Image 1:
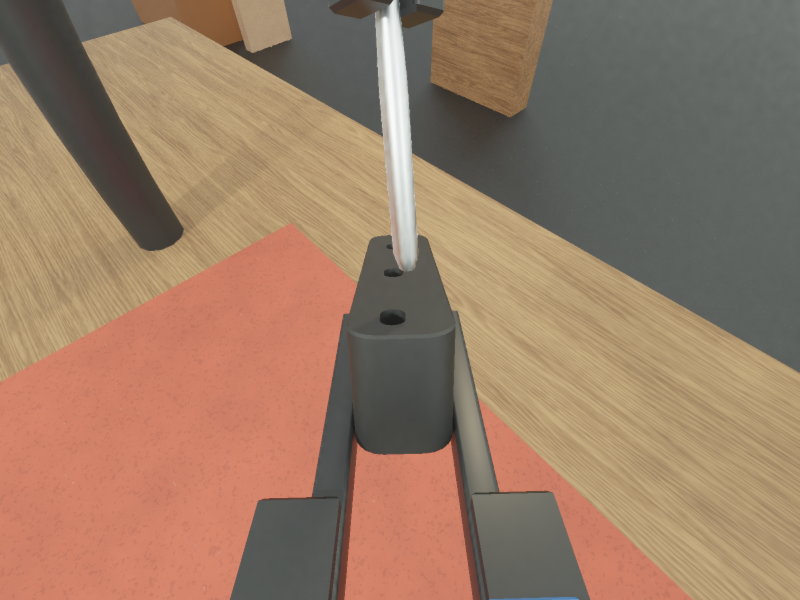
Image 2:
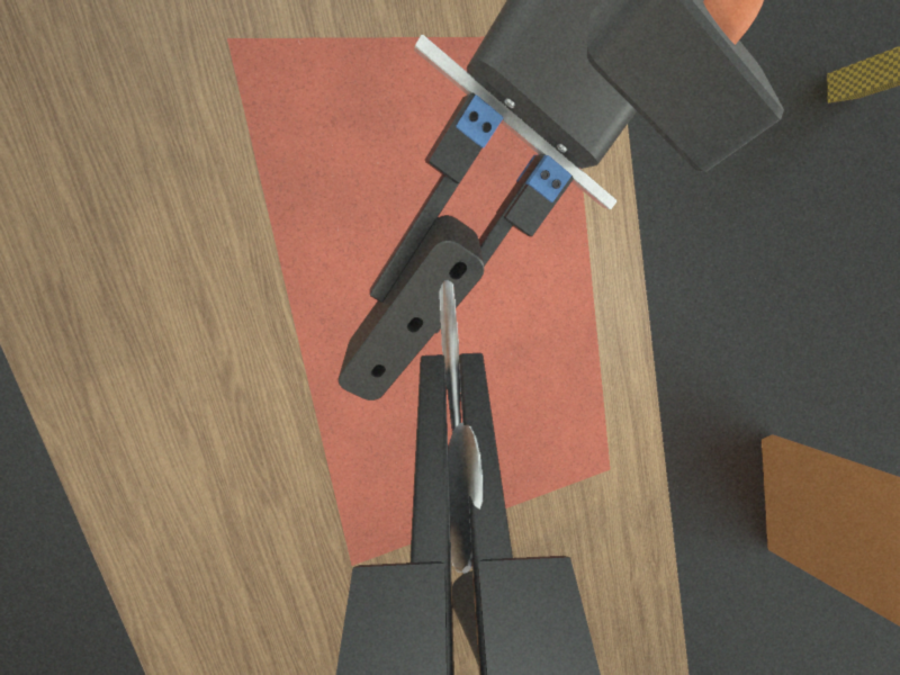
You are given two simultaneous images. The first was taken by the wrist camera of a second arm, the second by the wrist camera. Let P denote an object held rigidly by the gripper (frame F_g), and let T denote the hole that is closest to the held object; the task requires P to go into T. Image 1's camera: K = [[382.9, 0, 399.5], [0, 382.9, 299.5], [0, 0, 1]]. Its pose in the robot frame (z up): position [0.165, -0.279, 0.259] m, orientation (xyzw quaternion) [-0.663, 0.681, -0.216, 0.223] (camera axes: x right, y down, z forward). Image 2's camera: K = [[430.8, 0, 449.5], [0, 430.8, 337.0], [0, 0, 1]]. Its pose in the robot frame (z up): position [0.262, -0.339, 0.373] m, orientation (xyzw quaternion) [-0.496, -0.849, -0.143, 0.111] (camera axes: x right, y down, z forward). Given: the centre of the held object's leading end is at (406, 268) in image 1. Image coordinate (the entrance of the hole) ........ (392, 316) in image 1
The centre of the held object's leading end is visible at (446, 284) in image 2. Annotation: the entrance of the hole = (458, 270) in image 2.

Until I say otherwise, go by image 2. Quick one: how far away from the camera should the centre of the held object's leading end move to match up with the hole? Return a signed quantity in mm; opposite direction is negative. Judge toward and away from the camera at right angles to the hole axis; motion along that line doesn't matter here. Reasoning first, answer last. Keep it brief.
Image 2: leading end at (446, 284), hole at (458, 270)
Image 1: leading end at (406, 268), hole at (392, 316)
Let g be the gap along the axis, d the offset away from image 2's camera, and s the offset to the right in image 2
s ≈ -6.1 mm
In image 2 it looks 5.9 mm out along the axis: 0.44 g + 0.9 d + 0.03 s = 5.9
In image 1 it looks 12.6 mm out along the axis: 0.91 g + 0.33 d - 0.25 s = 12.6
Solving: g = 11.8 mm, d = 1.0 mm
So: -1.0
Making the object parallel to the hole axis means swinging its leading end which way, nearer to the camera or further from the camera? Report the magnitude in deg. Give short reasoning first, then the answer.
Leading end at (446, 284)
50 mm back along its center line: (451, 355)
If it were straight, that would be at (448, 348)
The difference has a component of 7.0 px further from the camera
At about 2.15 px/mm, that's 7.0 / 2.15 = 3.3 mm
Its tail end leans asin(3.3 / 50) = 4° that way, so its leading end points nearer to the camera
So: 4° further
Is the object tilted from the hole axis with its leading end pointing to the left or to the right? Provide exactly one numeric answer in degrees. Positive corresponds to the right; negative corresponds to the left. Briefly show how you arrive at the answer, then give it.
Leading end at (446, 284)
50 mm back along its center line: (451, 355)
If it were straight, that would be at (448, 348)
The difference has a component of 2.1 px to the right
At about 2.68 px/mm, that's 2.1 / 2.68 = 0.8 mm
Its tail end leans asin(0.8 / 50) = 1° that way, so its leading end points to the left
So: -1
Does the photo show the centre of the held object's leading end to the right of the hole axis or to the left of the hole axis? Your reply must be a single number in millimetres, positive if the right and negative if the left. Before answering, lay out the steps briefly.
Leading end at (446, 284), hole at (458, 270)
Gap along the axis ≈ 11.7 mm
Pushed straight in, it lands at (445, 273)
Its miss has a component of 12.6 px to the left
Scale that way ≈ 2.05 px/mm
Offset = 12.6 / 2.05 = 6.1 mm
So: -6.1
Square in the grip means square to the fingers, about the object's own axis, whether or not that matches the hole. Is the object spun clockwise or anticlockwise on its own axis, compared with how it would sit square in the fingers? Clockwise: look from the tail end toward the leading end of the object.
clockwise
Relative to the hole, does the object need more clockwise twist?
Yes.
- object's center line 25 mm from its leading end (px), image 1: (399, 169)
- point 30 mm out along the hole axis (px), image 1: (388, 200)
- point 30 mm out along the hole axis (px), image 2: (460, 302)
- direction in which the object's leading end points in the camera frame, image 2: [-0.05, -0.62, 0.78]
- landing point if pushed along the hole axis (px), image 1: (407, 309)
